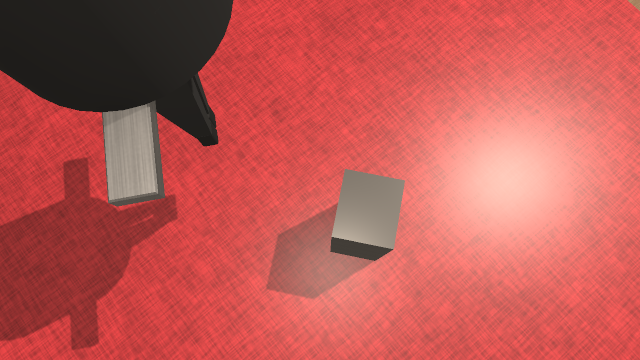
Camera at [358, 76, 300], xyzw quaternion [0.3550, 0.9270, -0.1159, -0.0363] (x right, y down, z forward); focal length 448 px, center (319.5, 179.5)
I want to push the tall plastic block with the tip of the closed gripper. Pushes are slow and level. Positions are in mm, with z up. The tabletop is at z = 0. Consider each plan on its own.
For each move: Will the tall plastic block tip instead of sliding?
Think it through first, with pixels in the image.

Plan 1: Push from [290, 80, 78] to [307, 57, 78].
Center of mass: [362, 221]
Path: [434, 205] to [376, 193]
The push is 78 mm up, and the edge of the base is 16 mm past the center of mass.
Tipping takes table friction over about 0.2, and most tables have more.
Answer: Yes.

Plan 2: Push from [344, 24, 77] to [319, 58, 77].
Center of mass: [362, 221]
Path: [279, 194] to [360, 210]
The push is 77 mm up, and the edge of the base is 15 mm past the center of mass.
Tipping takes table friction over about 0.2, and most tables have more.
Answer: Yes.
